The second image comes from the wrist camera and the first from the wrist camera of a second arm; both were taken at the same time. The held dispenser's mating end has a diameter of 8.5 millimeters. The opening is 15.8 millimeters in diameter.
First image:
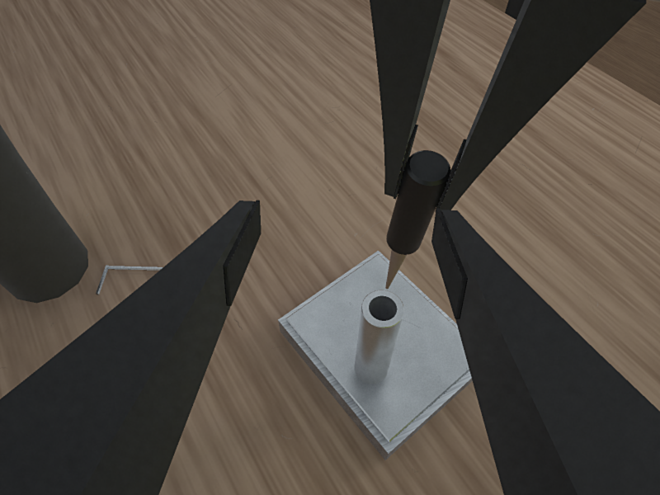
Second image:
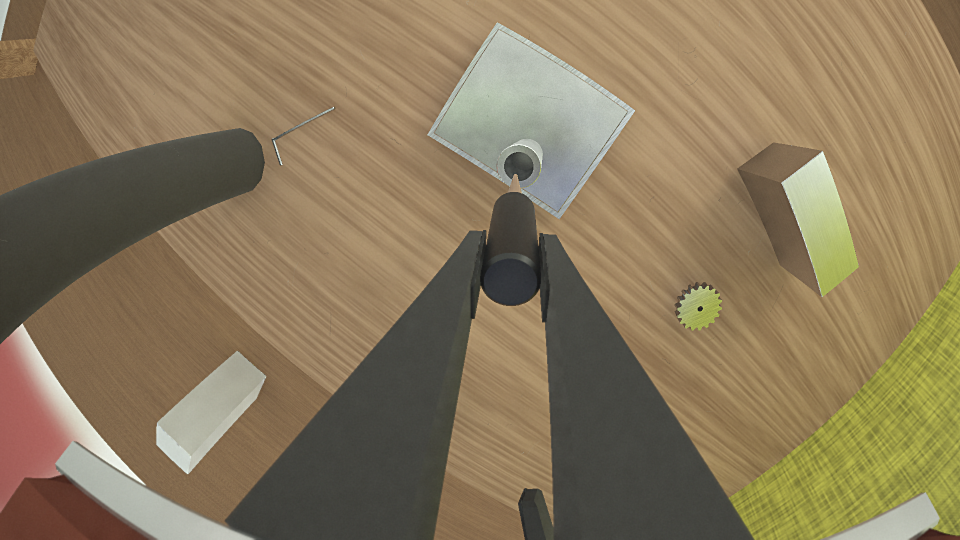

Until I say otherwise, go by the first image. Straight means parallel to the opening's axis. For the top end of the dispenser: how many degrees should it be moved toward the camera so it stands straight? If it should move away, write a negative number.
-7°
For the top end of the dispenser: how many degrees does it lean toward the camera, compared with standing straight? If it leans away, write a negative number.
+7°
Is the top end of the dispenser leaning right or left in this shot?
Right.
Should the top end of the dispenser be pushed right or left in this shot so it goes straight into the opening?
Left.
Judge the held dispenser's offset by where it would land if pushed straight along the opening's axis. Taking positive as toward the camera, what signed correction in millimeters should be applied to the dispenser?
-1.6 mm
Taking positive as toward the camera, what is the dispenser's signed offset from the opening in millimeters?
+1.6 mm
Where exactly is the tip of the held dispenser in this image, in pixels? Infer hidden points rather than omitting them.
(387, 287)
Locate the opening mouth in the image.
(382, 308)
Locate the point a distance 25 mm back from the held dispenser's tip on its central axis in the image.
(394, 266)
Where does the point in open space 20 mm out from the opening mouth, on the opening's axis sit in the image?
(386, 289)
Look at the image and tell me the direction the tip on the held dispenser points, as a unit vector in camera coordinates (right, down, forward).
[-0.01, 0.47, 0.88]
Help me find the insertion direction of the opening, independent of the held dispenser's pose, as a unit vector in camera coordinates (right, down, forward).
[0.01, 0.59, 0.81]
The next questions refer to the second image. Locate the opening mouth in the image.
(518, 166)
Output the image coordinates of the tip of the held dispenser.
(515, 175)
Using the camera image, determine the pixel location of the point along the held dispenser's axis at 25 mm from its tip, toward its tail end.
(514, 190)
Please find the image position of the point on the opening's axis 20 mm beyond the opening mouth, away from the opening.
(515, 170)
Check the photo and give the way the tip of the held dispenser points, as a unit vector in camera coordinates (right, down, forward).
[0.07, -0.46, 0.89]
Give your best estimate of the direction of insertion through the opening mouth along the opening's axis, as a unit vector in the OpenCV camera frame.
[0.14, -0.35, 0.93]
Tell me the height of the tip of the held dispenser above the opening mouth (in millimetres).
24.9 mm
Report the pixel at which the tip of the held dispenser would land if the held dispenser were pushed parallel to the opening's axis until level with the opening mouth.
(519, 169)
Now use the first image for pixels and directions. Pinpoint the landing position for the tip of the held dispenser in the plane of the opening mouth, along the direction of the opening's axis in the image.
(382, 310)
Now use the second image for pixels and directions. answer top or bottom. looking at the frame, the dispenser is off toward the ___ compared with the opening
bottom
